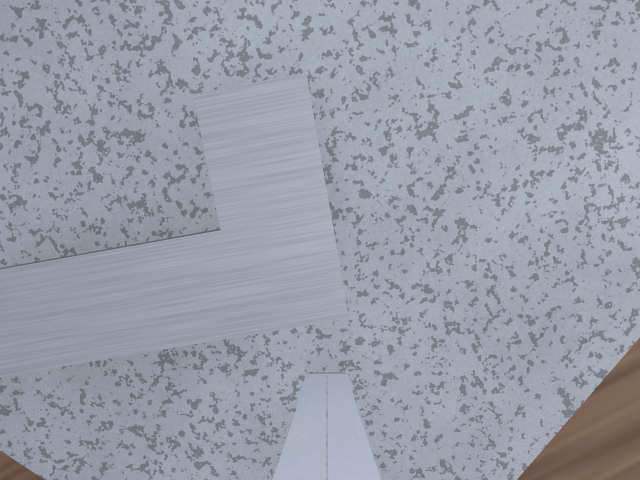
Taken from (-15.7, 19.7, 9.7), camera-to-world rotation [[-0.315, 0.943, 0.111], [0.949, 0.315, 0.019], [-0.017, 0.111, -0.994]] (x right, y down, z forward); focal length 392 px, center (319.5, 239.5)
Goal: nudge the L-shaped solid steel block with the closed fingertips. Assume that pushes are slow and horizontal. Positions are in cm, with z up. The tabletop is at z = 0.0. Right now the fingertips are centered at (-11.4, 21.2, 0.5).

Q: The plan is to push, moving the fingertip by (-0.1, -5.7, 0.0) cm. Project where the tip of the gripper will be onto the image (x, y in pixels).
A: (107, 307)

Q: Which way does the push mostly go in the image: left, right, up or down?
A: left

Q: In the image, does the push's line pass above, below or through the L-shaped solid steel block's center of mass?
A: Below it

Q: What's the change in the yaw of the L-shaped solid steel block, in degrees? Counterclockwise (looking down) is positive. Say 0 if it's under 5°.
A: -17
